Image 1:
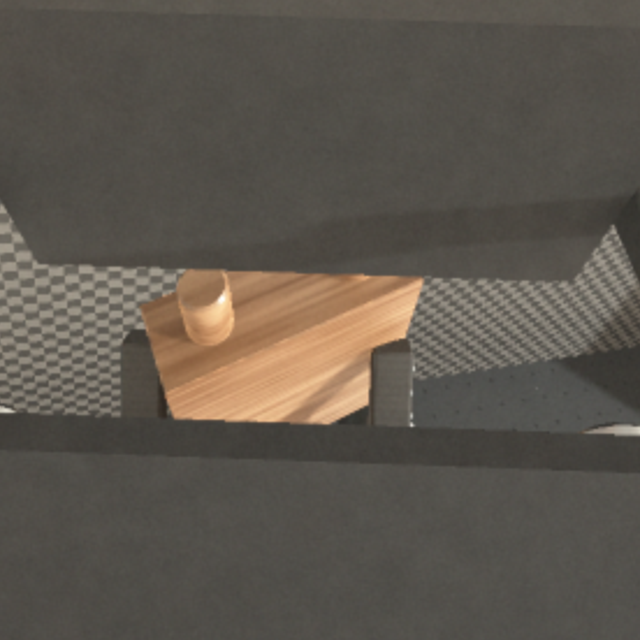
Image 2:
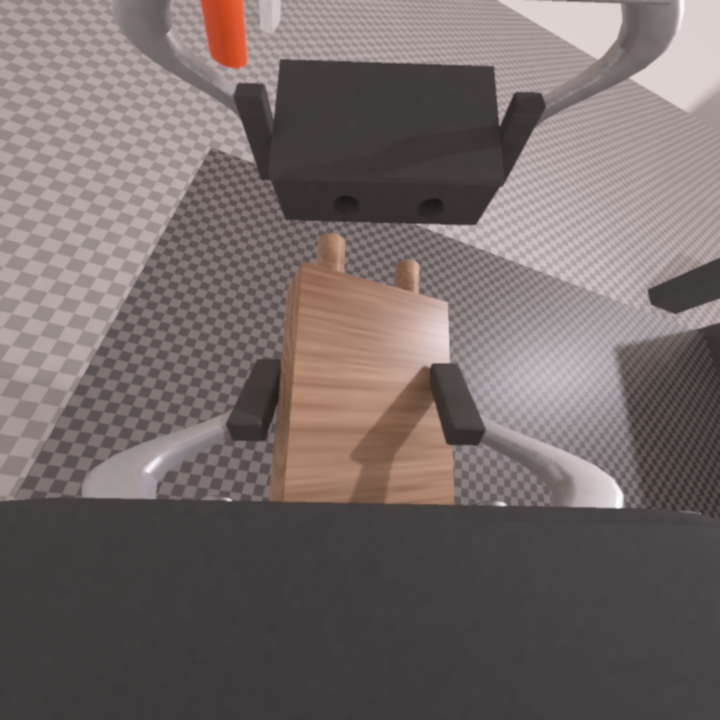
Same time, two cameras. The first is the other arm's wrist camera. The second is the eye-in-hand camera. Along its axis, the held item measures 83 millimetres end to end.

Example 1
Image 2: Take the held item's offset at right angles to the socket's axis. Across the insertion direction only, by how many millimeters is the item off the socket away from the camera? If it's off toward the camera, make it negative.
+1 mm

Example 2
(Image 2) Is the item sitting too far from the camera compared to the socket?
Yes

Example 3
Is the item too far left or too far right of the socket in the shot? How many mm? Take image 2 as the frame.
Left, 6 mm

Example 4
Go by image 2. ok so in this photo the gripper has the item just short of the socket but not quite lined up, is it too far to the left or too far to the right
too far to the left

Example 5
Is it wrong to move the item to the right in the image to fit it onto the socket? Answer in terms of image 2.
No

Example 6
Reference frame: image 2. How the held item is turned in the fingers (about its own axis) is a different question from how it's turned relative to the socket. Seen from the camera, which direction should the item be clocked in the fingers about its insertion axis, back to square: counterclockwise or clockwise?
counterclockwise

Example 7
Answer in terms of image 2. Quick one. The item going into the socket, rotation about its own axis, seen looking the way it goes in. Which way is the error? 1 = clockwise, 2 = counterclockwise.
1

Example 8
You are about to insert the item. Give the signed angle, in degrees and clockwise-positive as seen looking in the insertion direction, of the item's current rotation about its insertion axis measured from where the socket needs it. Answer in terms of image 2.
+26°
